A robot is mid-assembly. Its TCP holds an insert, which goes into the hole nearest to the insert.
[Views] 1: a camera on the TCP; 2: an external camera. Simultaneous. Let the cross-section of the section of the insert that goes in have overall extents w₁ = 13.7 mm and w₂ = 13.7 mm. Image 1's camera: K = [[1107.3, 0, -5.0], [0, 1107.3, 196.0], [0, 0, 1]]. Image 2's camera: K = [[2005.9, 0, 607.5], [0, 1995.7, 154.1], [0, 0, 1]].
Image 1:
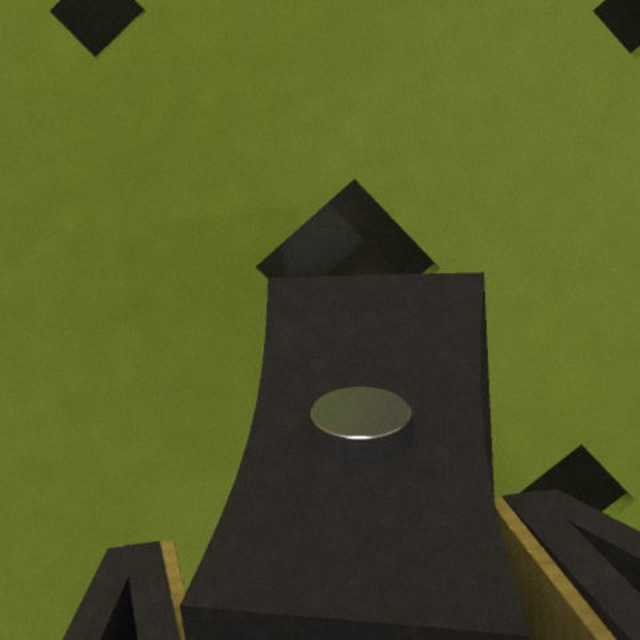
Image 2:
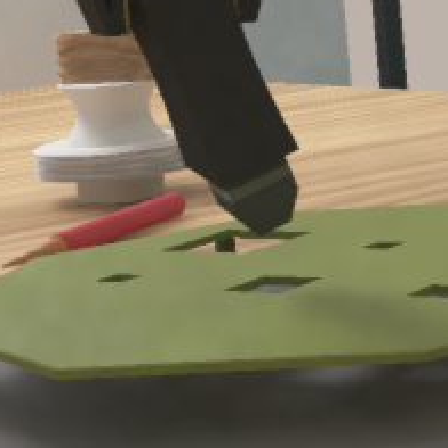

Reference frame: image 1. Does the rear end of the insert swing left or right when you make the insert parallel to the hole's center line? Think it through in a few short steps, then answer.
Tip at (386, 313)
30 mm back along its center line: (377, 487)
If it were straight, that would be at (507, 450)
The difference has a component of 116.7 px left
At about 12.96 px/mm, that's 116.7 / 12.96 = 9.0 mm
Its rear end leans asin(9.0 / 30) = 17° that way, so its tip points right
Answer: Right
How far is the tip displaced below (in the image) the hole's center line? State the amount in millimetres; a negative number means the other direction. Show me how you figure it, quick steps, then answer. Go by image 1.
Tip at (386, 313), hole at (347, 267)
Gap along the axis ≈ 12.5 mm
Pushed straight in, it lands at (352, 274)
Its miss has a component of 6.8 px toward the bottom of the picture
Scale that way ≈ 8.39 px/mm
Offset = 6.8 / 8.39 = 0.8 mm
Answer: 0.8
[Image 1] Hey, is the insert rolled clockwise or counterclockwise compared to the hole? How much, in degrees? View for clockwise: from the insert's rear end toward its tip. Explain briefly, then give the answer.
Across its tip, its midline runs from (350, 313) to (422, 312)
Matched to the hole, that would run from (358, 331) to (414, 294)
So it's rolled about 36° clockwise
Answer: 36° clockwise
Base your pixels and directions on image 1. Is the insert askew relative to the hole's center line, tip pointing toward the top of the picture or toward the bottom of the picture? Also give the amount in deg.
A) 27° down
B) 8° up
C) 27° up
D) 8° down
B
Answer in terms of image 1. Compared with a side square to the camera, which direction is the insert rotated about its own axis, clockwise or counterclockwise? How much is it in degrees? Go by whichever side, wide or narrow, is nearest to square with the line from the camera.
6° counterclockwise
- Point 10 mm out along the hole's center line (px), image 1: (373, 297)
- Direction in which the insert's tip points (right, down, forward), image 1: [0.33, -0.37, 0.87]
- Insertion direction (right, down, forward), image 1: [0.03, -0.25, 0.97]
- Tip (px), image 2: (270, 225)
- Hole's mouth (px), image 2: (272, 284)
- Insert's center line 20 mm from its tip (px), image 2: (233, 139)
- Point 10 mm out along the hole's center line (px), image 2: (268, 236)
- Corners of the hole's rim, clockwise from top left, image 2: (221, 290), (265, 275), (322, 277), (280, 293)
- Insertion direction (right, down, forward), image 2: [0.07, 0.99, 0.14]
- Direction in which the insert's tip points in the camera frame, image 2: [0.31, 0.88, 0.35]
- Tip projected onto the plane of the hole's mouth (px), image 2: (276, 284)
